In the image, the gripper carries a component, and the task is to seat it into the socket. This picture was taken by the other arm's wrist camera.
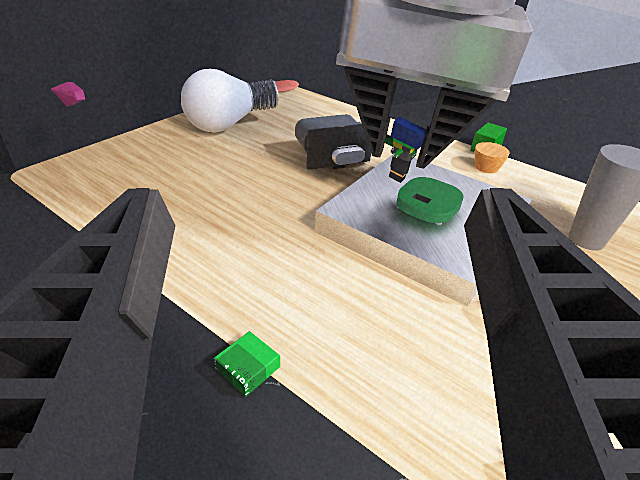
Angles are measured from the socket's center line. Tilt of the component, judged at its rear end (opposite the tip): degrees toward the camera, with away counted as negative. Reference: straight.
11°

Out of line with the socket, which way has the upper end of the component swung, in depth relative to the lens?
Toward the lens

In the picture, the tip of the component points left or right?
left

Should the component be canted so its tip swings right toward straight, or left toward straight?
Right

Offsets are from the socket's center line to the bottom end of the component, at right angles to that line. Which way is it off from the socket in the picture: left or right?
Left

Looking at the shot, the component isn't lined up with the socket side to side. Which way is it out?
Left

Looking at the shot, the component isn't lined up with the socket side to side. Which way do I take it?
Right

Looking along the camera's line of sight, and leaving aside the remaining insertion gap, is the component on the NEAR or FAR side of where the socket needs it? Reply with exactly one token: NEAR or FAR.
FAR
